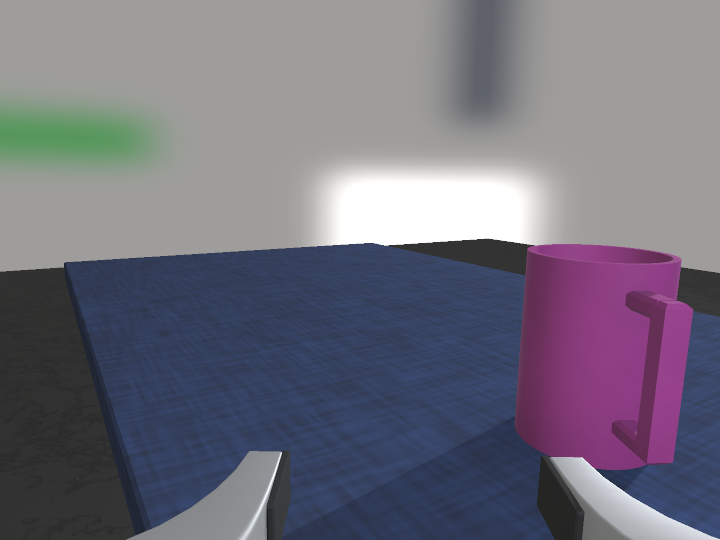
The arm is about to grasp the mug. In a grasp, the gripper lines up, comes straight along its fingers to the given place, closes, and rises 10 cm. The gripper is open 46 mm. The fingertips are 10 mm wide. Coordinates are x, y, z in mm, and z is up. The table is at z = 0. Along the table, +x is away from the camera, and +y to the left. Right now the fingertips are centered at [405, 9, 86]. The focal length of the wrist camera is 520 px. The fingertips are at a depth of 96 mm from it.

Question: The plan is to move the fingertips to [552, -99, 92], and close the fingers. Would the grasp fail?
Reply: No
